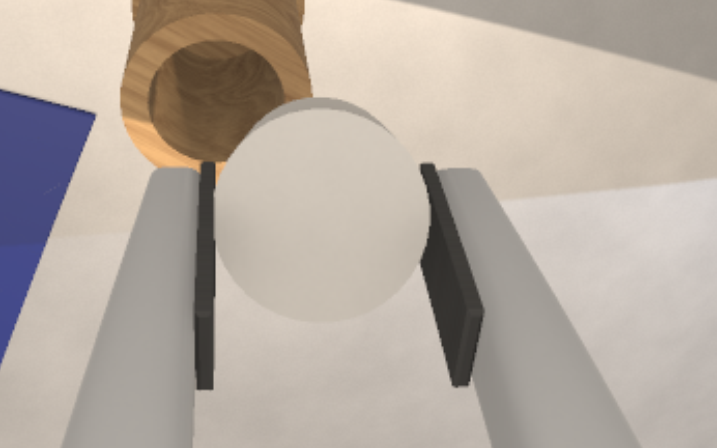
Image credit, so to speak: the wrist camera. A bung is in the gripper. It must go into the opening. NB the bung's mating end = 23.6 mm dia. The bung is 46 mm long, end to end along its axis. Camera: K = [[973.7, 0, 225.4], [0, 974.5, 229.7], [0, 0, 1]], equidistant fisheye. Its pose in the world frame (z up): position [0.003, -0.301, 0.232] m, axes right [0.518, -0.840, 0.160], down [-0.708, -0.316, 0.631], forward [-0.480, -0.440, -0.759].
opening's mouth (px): [216, 103]
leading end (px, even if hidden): [317, 157]
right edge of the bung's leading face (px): [376, 154]
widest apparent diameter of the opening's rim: 137 px
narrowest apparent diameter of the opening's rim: 121 px
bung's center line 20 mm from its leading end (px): [318, 179]
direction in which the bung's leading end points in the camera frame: [0.08, -0.22, 0.97]
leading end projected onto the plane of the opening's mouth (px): [309, 106]
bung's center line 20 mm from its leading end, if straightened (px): [328, 227]
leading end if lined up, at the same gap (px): [215, 154]
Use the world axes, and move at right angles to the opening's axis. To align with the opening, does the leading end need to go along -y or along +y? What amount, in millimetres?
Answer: 14.0 mm +y
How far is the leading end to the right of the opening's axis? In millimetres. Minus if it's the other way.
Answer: 16.3
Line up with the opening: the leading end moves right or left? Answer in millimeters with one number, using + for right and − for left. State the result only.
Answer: -16.3
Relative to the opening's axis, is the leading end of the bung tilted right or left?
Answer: right
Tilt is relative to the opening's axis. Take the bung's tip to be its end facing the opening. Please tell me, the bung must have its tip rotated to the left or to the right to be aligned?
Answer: To the left.
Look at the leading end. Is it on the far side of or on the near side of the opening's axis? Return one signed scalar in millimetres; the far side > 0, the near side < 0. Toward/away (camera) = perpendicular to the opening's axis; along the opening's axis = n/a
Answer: 1.9
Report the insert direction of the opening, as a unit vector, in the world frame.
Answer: [0.00, -0.19, -0.98]
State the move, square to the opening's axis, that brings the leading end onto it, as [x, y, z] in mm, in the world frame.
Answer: [-8.0, 14.0, -2.7]
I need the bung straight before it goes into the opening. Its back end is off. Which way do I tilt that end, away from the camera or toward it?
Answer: Away from the camera.
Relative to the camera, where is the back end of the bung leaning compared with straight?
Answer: Toward the camera
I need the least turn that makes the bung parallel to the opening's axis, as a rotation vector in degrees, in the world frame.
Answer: [15, -15, 3]
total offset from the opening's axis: 16.4 mm
